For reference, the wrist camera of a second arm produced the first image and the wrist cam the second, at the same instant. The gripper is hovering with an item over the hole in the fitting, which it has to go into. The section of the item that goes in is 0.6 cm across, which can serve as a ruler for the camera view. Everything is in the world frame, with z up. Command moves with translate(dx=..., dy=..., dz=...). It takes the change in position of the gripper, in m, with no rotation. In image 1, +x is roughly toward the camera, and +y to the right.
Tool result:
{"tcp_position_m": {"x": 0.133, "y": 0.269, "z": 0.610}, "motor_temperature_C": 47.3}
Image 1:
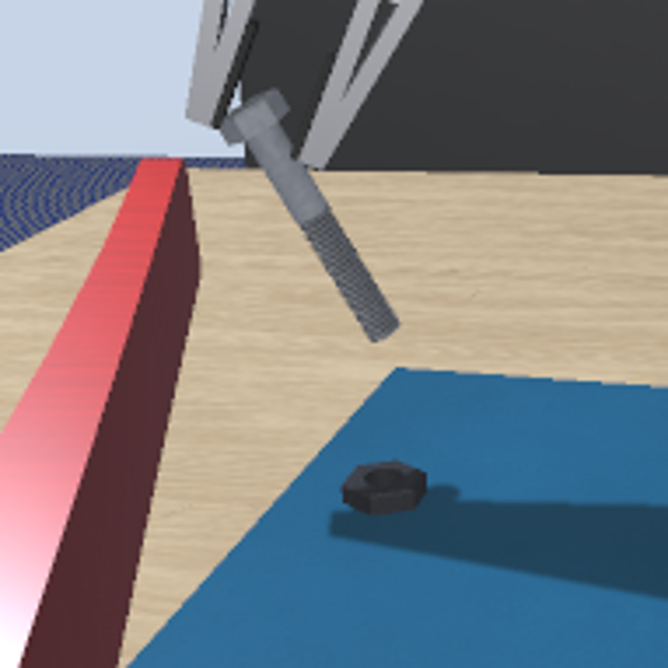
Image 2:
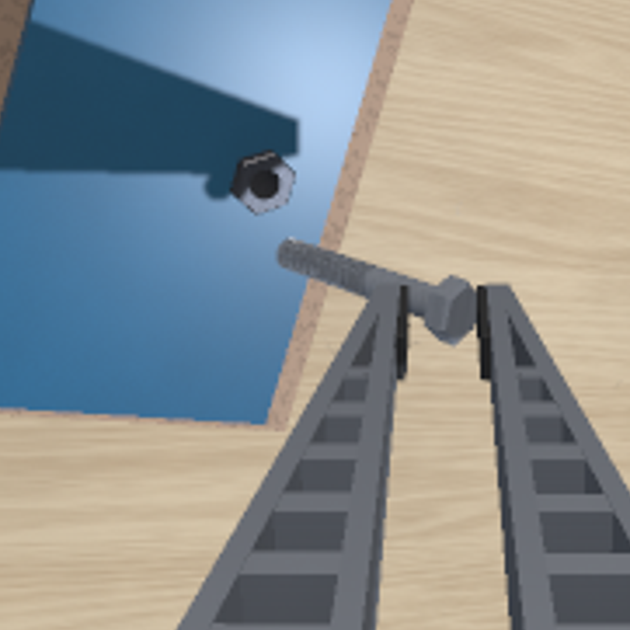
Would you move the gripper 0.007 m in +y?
translate(dx=0.000, dy=0.007, dz=0.000)
